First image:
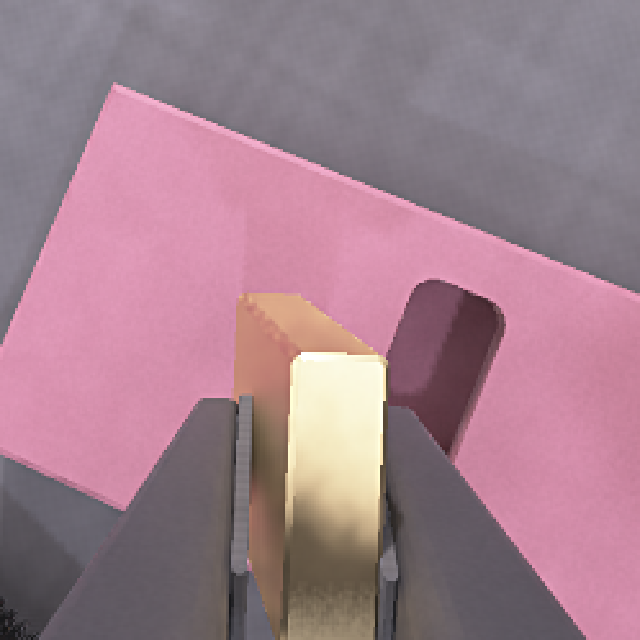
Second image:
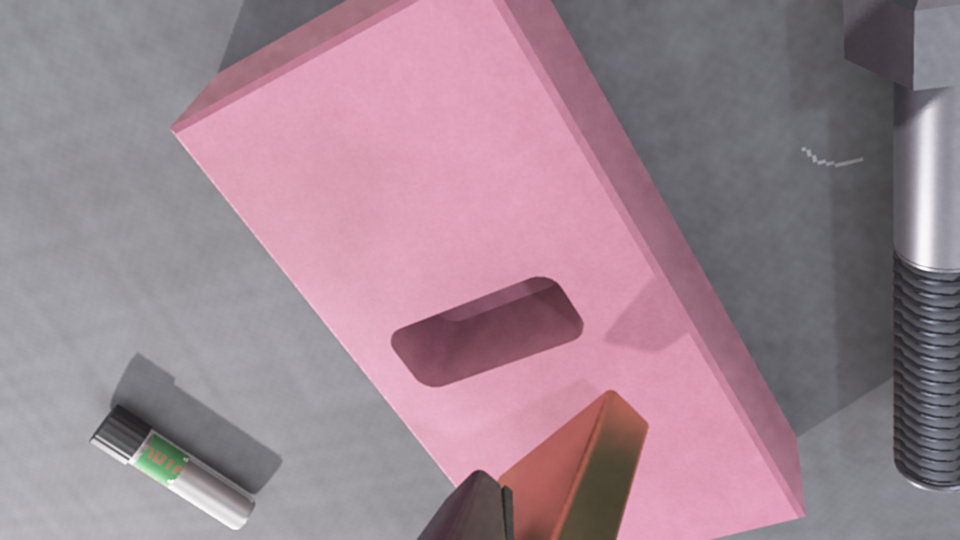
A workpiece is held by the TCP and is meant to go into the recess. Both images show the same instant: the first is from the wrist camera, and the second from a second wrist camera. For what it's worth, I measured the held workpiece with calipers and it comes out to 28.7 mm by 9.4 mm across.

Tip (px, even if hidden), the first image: (266, 397)
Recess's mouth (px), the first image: (423, 399)
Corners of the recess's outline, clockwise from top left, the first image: (419, 270), (513, 309), (427, 531), (333, 488)
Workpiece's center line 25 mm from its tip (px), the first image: (290, 436)
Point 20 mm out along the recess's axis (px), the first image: (423, 412)
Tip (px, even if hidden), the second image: (571, 452)
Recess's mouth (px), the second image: (484, 334)
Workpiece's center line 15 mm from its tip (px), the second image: (551, 503)
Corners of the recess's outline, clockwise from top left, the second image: (381, 335), (550, 269), (592, 334), (426, 392)
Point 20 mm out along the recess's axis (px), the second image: (463, 415)
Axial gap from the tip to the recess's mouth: 12 mm
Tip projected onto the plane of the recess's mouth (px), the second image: (578, 403)
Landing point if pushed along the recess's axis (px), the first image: (275, 390)
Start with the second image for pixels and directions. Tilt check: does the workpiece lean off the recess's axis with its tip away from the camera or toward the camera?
Away
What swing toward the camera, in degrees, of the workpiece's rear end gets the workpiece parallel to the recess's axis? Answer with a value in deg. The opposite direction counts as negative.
-12
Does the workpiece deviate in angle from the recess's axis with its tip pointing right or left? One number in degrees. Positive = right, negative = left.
9
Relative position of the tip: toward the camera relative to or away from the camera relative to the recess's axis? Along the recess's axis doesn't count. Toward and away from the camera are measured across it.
Away
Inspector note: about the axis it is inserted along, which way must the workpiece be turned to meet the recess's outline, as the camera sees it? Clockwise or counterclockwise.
clockwise
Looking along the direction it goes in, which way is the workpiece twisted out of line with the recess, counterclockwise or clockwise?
It's twisted 20° counterclockwise out of line.
